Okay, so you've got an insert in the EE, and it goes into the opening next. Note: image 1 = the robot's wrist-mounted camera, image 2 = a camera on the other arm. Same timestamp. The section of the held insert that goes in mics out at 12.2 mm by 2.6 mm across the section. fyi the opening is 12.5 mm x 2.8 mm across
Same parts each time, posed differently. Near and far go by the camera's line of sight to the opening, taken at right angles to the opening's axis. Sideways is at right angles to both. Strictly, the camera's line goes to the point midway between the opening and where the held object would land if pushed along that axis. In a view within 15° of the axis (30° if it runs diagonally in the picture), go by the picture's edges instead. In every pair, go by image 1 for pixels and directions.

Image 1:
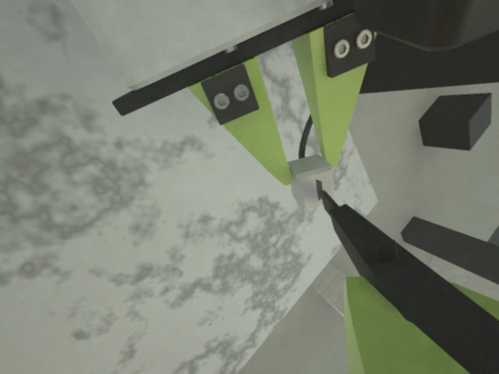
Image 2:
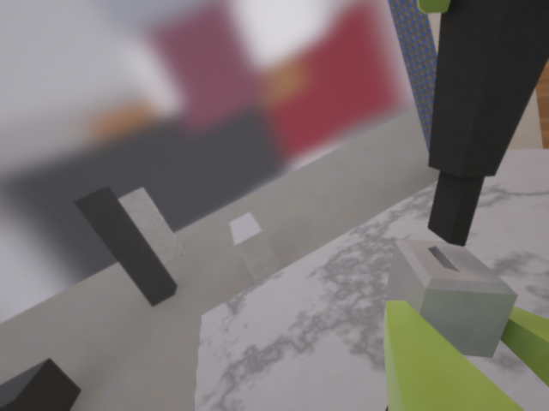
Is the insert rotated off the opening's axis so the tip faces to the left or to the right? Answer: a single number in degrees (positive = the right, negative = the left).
0

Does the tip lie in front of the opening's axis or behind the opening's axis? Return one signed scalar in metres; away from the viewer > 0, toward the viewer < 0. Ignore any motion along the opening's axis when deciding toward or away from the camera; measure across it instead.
+0.002

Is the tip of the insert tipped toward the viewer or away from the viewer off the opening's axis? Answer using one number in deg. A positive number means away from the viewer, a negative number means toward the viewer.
0

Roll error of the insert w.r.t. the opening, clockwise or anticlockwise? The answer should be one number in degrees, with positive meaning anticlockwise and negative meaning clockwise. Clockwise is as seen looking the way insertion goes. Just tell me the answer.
+8
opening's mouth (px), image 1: (319,189)

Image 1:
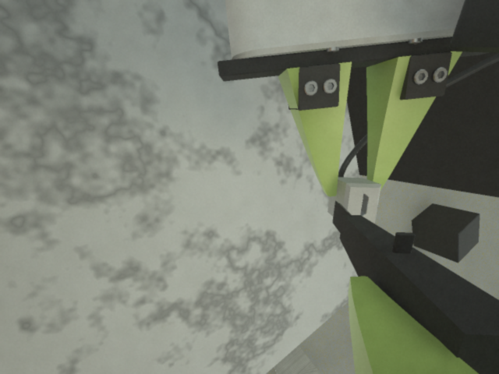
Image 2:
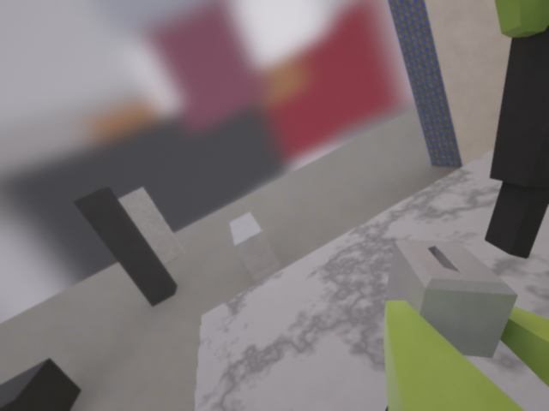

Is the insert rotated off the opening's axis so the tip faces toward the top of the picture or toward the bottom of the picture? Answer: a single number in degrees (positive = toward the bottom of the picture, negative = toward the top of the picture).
-6

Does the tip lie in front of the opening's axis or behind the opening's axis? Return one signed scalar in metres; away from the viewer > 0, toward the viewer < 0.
-0.012

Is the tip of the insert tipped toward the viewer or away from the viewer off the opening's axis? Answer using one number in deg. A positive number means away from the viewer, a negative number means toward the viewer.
0

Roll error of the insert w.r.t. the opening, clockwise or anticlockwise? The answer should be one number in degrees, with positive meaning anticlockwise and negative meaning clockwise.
+1

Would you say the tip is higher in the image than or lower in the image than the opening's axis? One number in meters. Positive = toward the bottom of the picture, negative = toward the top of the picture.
+0.010
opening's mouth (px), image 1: (364,205)

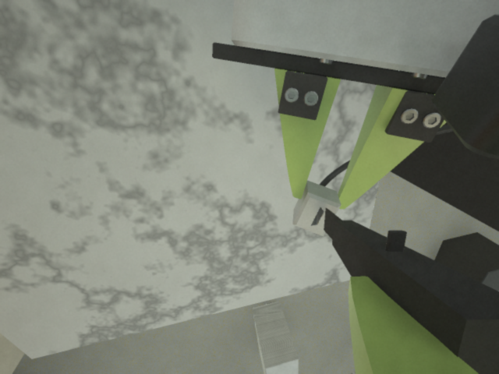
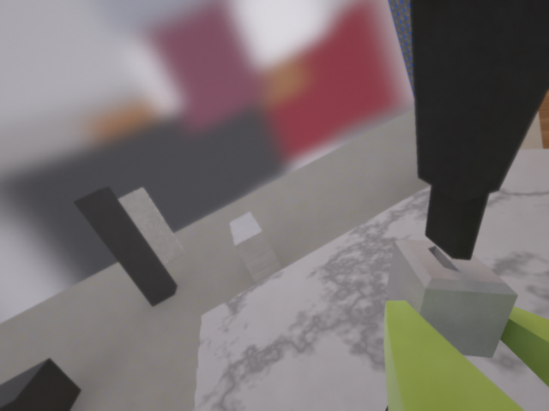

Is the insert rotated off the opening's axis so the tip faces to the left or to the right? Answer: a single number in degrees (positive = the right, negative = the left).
-16

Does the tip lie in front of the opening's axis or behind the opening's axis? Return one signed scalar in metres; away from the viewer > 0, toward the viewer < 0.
-0.002

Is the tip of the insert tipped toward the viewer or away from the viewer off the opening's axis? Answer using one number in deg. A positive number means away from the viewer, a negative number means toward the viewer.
+6

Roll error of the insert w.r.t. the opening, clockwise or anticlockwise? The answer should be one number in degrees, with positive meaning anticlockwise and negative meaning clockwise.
+18

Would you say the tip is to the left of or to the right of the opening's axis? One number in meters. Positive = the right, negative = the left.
+0.004
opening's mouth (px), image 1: (318,217)

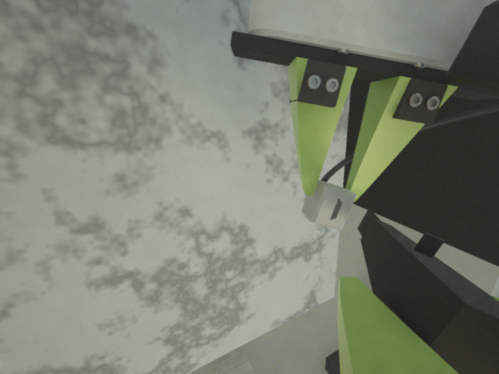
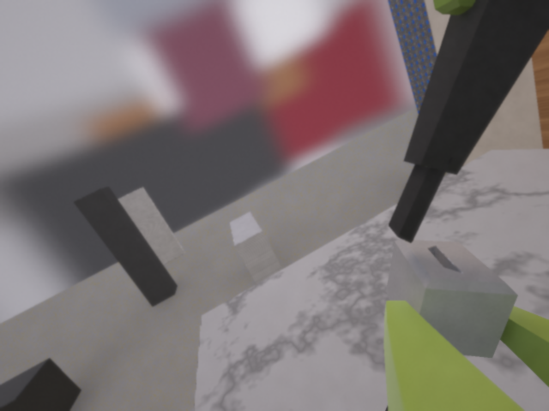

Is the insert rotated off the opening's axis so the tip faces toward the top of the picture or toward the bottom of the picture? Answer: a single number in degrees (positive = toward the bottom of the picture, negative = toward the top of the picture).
-10

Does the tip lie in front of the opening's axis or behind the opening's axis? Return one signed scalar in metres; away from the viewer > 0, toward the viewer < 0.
+0.011

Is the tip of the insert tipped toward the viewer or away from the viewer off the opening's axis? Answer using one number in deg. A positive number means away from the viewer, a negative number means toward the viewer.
+13

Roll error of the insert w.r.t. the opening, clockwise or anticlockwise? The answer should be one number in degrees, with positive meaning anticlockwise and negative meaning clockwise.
-3
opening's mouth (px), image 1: (336,210)

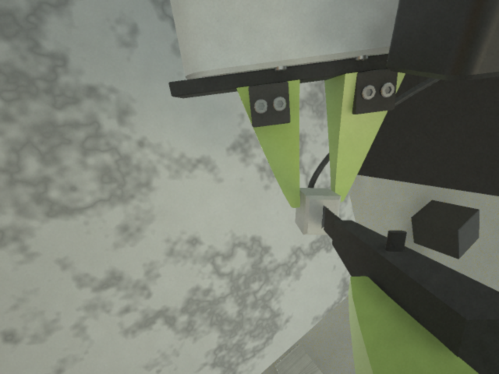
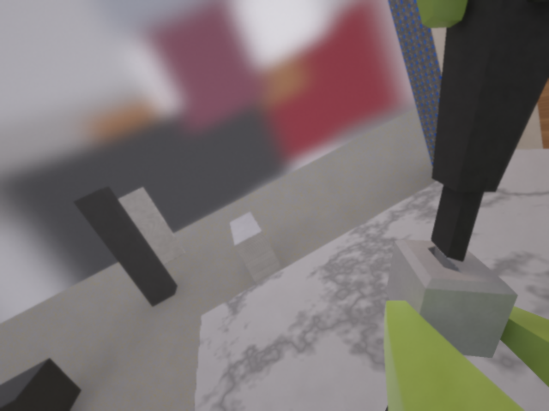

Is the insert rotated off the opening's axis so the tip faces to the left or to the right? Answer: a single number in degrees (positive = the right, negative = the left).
0

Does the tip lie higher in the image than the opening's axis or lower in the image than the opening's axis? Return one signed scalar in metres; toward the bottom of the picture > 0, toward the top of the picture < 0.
0.000

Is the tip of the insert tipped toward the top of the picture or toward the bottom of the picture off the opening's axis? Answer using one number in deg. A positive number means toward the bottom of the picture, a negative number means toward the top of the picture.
0

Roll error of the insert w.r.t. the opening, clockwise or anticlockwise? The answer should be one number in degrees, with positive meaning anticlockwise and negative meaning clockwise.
0

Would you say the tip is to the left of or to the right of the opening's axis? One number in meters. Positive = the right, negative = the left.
0.000
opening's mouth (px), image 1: (325,217)
